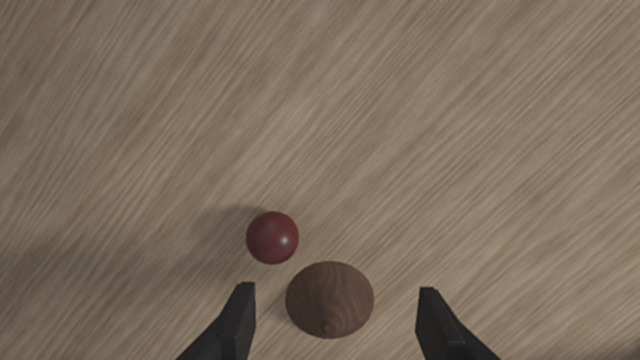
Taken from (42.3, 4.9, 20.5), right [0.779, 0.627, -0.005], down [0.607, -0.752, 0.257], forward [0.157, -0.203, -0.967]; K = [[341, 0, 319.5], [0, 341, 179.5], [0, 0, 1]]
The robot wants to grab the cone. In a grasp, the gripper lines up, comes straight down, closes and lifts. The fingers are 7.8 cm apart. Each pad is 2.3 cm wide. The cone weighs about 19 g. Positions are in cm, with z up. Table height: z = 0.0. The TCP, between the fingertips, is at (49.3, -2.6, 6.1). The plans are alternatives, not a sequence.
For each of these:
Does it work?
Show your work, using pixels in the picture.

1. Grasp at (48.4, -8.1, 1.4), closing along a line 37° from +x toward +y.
Open fingertips: (207, 310) and (328, 313)
Their height above the table: 1.4 cm
Way in: a finger hits the cone at (335, 325).
Answer: No

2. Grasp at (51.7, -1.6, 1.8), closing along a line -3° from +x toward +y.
Open fingertips: (327, 234) and (418, 311)
Their height above the table: 1.8 cm
Way in: clear.
Between the pads: nothing. They close 1.6 cm to the side of it.
Answer: No
